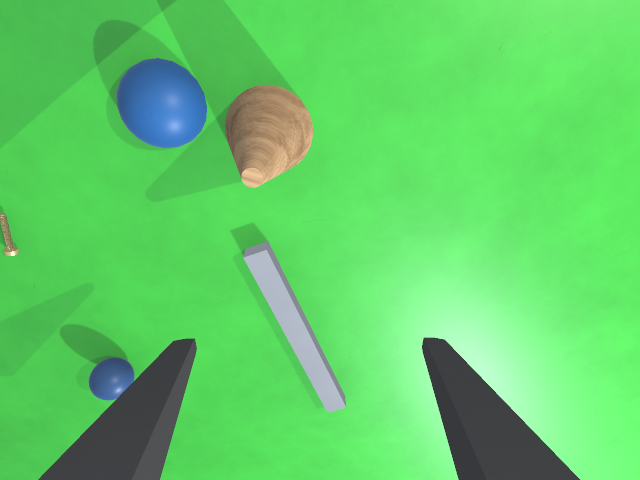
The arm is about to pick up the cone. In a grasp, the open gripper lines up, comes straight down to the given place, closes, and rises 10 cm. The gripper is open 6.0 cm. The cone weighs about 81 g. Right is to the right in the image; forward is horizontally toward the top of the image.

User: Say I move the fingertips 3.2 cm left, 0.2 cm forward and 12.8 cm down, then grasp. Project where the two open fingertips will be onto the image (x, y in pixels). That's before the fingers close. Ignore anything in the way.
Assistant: (195, 172) and (307, 173)

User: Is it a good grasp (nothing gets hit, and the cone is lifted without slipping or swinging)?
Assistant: Yes

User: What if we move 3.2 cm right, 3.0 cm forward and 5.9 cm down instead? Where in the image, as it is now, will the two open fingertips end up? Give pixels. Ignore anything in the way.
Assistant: (314, 162) and (480, 163)
